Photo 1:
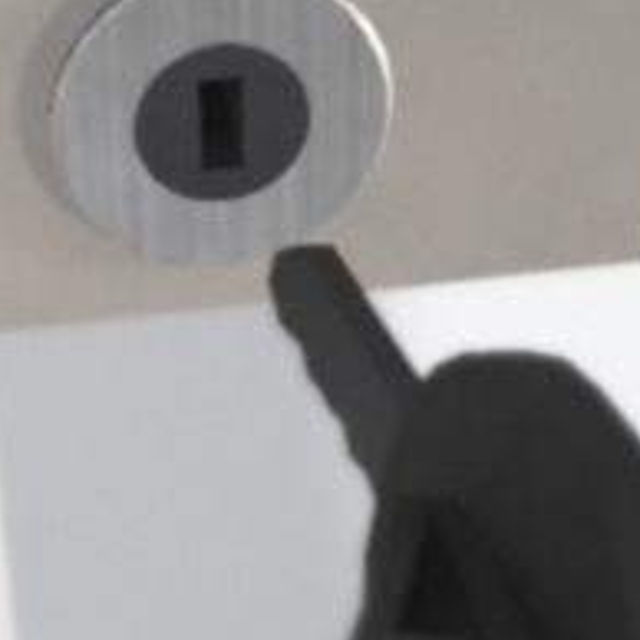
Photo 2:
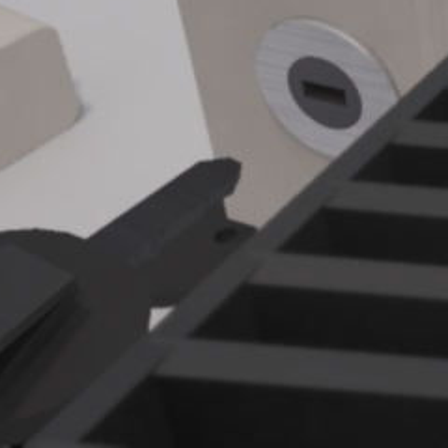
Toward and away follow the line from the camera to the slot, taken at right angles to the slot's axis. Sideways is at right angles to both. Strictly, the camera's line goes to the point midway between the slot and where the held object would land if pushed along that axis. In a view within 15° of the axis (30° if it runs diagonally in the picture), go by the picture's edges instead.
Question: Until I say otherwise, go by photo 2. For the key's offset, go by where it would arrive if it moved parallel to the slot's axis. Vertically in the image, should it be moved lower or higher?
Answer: Lower
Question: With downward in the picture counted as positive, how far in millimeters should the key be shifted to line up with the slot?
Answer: +1.1 mm
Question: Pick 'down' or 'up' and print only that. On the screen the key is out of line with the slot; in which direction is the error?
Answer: up
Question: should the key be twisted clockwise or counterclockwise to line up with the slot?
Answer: counterclockwise
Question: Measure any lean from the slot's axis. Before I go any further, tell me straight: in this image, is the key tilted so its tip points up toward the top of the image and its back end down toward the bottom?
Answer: No
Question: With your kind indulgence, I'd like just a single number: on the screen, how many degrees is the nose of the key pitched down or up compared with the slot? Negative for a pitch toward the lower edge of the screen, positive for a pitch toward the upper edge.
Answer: -6°
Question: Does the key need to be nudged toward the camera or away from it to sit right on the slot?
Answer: Away from it
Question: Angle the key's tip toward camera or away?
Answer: toward
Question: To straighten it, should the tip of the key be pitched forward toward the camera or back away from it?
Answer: The tip should be pitched forward toward the camera.
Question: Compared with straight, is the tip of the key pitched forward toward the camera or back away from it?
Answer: The tip is pitched back away from the camera.
